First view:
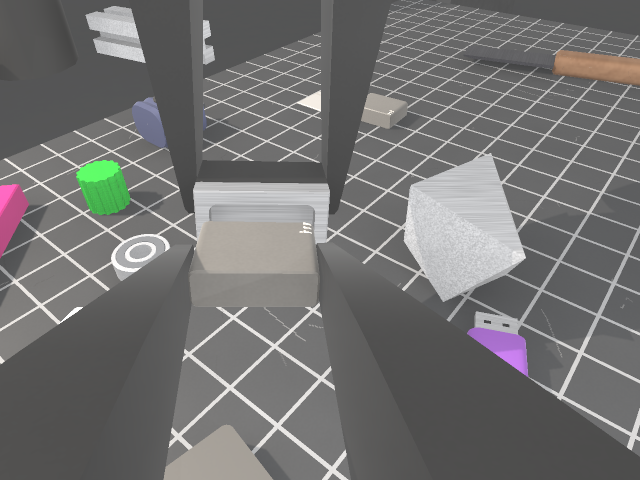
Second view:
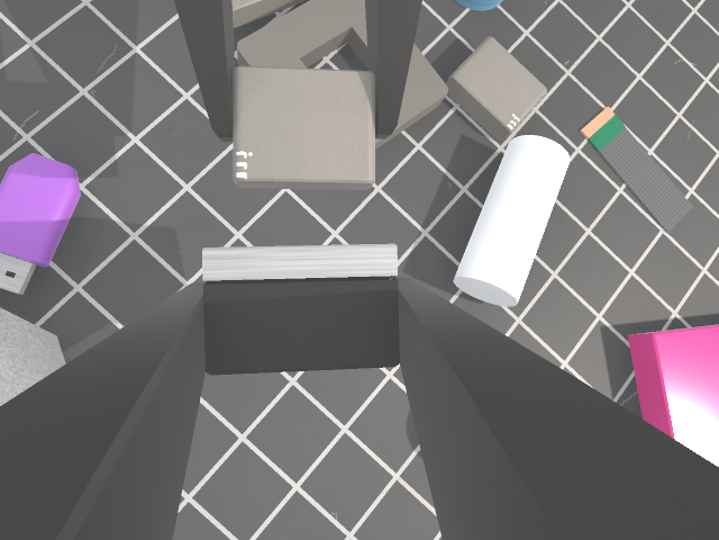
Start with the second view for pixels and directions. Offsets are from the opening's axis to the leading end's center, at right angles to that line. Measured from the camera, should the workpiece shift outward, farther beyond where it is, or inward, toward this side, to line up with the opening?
Outward
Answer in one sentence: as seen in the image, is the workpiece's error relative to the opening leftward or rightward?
Its error is rightward.
